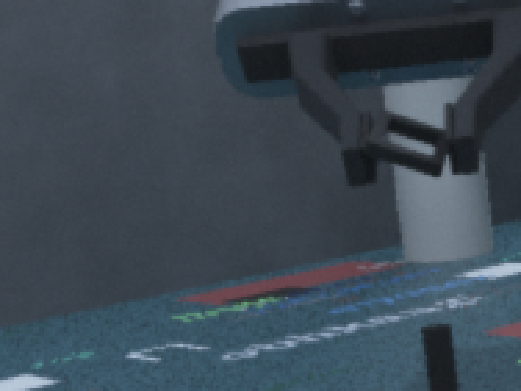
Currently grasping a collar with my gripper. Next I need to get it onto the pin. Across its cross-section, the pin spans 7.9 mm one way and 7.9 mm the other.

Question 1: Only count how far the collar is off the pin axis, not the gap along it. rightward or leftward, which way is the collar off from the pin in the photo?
leftward

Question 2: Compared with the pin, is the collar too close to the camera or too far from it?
Too far

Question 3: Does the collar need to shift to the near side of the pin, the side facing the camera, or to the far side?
near

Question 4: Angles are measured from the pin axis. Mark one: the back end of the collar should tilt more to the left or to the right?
left

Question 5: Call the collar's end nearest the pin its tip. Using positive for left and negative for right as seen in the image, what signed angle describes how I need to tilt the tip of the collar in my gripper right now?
-22.1°

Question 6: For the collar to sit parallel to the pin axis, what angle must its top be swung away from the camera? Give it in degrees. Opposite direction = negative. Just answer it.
25.7

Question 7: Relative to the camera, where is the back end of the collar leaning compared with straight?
Toward the camera

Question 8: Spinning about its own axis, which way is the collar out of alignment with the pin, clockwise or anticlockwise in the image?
It's out clockwise.

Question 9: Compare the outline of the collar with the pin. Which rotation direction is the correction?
Counterclockwise
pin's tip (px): (436, 327)
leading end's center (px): (407, 150)
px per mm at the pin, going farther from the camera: 0.6
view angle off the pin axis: 80.0°
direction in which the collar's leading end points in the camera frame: [-0.33, 0.83, 0.45]
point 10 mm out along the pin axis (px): (431, 292)
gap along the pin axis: 48 mm
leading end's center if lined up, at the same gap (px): (415, 157)
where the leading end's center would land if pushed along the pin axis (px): (426, 304)
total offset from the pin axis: 44 mm
